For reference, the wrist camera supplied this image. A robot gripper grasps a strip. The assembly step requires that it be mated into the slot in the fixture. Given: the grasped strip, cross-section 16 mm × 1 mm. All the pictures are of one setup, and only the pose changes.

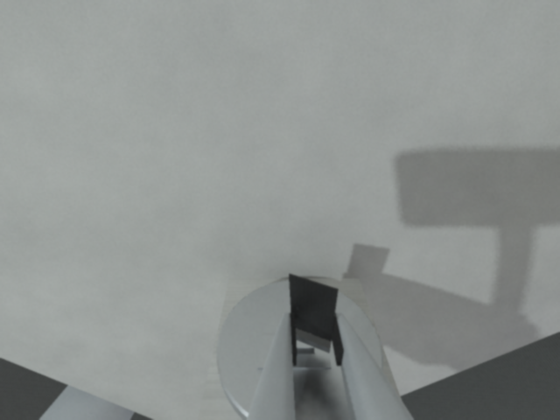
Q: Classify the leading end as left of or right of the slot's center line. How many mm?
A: 6.8 mm right

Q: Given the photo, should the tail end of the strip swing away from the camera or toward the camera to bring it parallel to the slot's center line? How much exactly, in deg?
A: 9 degrees away

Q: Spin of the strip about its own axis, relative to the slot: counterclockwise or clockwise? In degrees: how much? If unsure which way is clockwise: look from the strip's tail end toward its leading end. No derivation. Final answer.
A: 24 degrees clockwise

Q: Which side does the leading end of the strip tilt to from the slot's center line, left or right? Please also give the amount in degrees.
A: 2 degrees right
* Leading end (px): x=310, y=344
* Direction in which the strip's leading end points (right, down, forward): [0.06, 0.77, 0.63]
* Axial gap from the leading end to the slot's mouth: 3.7 mm

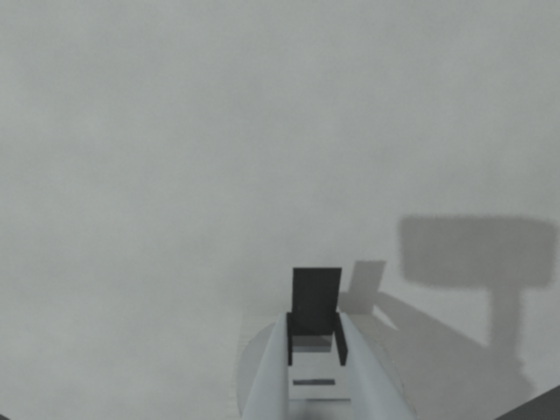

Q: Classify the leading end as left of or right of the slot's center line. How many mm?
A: 2.0 mm left

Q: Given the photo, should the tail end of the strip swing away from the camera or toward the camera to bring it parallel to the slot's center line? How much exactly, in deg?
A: 9 degrees away

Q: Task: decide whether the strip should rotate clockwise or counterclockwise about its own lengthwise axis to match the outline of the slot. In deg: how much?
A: 1 degree counterclockwise

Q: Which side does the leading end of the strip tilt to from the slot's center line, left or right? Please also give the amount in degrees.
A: 1 degree left
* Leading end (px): x=310, y=351
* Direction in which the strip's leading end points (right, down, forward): [0.00, 0.88, 0.47]
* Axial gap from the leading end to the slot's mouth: 15.4 mm

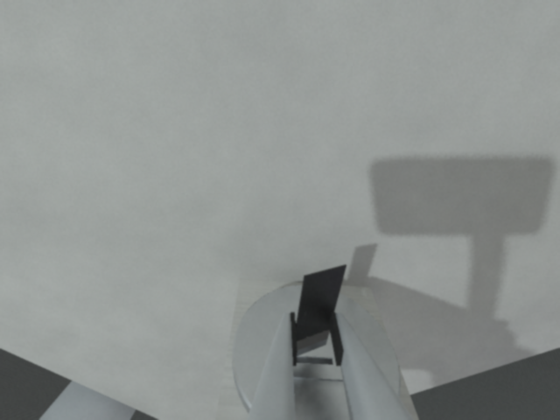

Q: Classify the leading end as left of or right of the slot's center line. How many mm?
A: 2.2 mm left

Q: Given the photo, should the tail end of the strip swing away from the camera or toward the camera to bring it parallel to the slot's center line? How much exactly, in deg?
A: 1 degree toward

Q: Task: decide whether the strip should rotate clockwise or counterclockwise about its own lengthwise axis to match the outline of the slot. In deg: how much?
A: 24 degrees clockwise

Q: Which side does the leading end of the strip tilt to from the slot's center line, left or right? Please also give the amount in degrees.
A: 1 degree right
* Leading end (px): x=308, y=350
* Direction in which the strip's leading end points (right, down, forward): [-0.08, 0.86, 0.50]
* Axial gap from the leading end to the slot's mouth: 5.4 mm

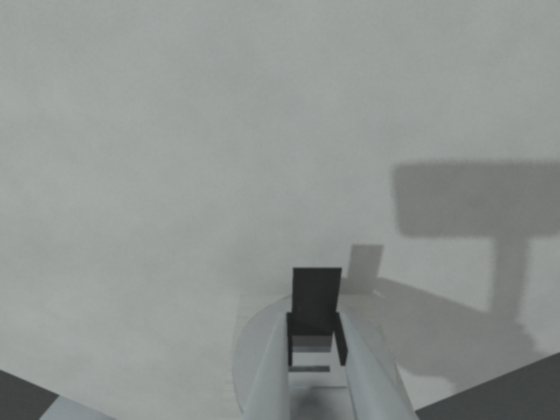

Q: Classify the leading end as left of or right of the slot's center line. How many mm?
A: 0.0 mm

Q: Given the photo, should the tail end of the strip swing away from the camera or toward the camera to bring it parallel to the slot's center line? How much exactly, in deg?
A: 0 degrees

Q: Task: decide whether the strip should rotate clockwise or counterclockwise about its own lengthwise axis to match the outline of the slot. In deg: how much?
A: 0 degrees

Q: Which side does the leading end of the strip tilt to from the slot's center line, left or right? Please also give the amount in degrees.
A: 0 degrees
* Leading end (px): x=310, y=351
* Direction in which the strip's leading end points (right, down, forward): [0.00, 0.88, 0.47]
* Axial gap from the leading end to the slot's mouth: 11.2 mm

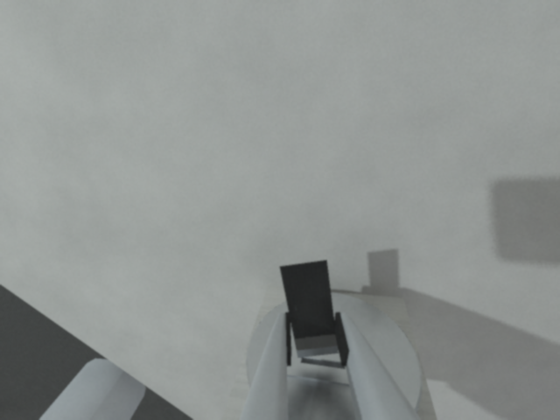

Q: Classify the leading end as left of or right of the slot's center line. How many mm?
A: 1.9 mm left

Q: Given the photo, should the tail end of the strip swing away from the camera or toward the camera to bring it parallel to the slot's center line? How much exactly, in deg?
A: 3 degrees toward

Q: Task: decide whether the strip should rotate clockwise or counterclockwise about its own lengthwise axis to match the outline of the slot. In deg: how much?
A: 11 degrees clockwise

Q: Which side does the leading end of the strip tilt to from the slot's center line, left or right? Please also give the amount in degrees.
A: 6 degrees right
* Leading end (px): x=317, y=354
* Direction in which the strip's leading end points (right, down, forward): [0.17, 0.91, 0.37]
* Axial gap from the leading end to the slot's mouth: 5.6 mm

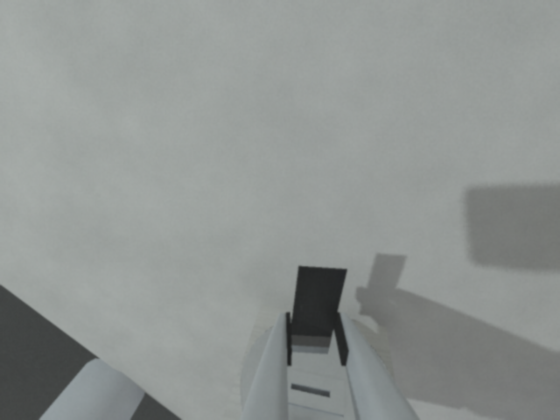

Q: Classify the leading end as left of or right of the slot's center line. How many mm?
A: 3.2 mm left

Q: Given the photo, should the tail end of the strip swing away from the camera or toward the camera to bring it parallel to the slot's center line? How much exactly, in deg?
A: 1 degree toward

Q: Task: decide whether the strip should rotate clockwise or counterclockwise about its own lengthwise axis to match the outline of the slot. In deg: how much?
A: 10 degrees clockwise

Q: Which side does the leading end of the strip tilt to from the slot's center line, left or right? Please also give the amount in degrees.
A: 2 degrees left
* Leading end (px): x=307, y=351
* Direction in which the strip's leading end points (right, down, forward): [-0.07, 0.88, 0.46]
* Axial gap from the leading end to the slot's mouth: 26.3 mm

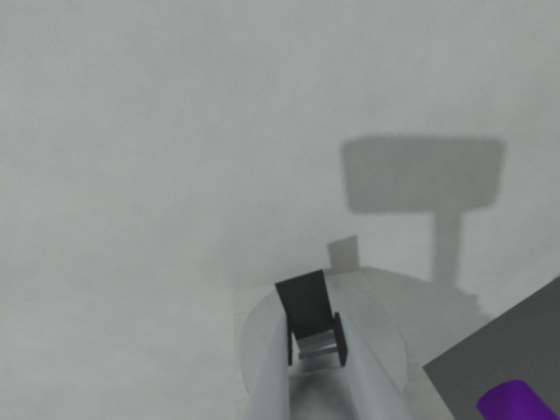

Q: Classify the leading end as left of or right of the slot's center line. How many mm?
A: 0.1 mm left

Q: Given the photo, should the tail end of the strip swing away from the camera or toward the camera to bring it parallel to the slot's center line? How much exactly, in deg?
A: 6 degrees away

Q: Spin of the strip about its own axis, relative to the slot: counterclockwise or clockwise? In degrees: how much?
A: 0 degrees

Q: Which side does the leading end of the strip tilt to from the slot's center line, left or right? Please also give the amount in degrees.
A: 10 degrees right
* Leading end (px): x=319, y=347
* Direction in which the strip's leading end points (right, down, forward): [0.24, 0.80, 0.55]
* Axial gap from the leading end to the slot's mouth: 3.2 mm

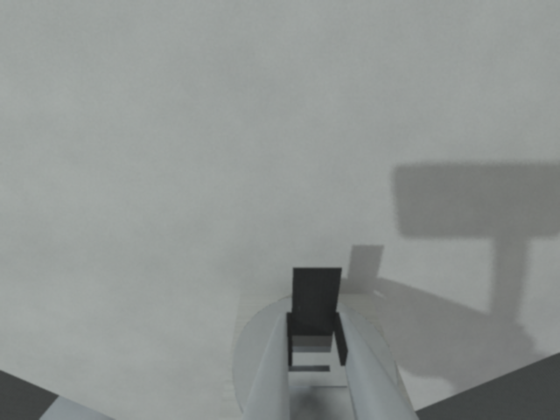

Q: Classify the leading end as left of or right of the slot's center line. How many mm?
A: 0.0 mm

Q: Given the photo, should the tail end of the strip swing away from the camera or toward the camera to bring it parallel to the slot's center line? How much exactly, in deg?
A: 0 degrees

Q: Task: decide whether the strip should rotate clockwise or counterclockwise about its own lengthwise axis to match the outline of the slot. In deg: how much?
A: 0 degrees

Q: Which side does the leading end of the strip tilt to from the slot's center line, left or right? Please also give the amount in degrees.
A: 0 degrees
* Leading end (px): x=310, y=351
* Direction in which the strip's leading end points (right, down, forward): [0.00, 0.88, 0.47]
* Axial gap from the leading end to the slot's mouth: 11.0 mm
